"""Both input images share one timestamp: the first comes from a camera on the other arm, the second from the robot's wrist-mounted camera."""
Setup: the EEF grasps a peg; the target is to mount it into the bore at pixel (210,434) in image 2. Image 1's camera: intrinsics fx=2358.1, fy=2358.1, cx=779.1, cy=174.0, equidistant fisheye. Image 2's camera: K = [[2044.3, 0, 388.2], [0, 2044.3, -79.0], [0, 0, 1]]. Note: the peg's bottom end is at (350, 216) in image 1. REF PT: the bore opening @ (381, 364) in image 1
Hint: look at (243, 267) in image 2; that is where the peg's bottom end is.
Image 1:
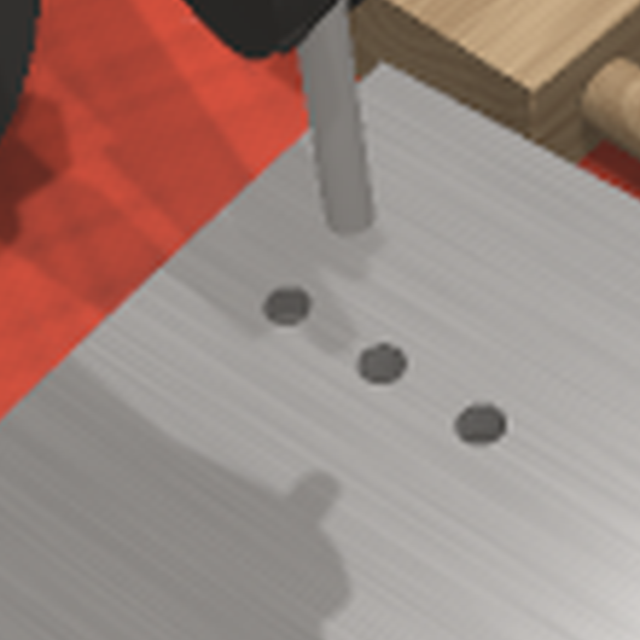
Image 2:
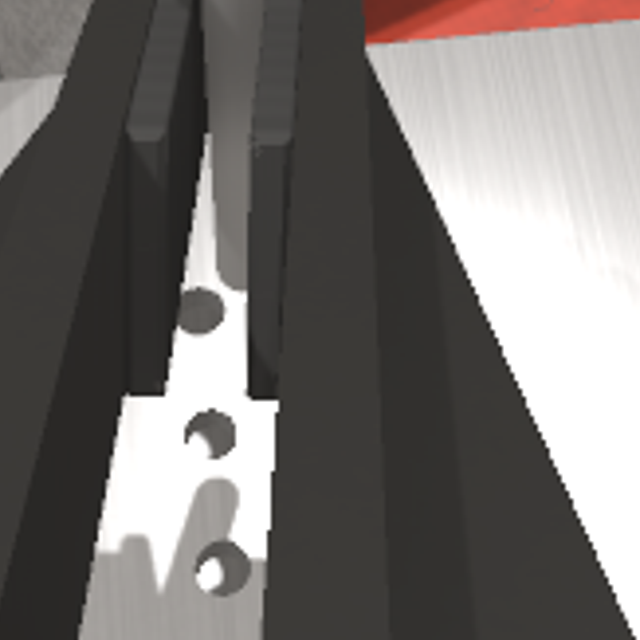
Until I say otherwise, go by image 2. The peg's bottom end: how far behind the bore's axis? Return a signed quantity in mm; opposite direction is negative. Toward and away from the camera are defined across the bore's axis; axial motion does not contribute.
2.9

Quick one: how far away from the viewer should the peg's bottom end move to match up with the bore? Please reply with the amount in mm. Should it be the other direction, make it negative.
-2.9

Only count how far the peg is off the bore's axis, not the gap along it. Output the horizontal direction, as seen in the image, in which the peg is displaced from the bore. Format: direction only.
right

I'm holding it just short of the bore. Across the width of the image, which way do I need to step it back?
To the left.

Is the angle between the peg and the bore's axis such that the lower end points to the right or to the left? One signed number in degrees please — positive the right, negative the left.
0
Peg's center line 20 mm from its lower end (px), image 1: (323, 42)
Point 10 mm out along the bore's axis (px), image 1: (370, 295)
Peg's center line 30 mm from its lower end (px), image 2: (237, 60)
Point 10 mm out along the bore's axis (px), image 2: (207, 388)
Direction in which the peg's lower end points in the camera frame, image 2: [-0.04, 0.58, 0.81]
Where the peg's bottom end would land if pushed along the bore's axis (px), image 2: (247, 399)
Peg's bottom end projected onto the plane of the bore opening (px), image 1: (380, 403)
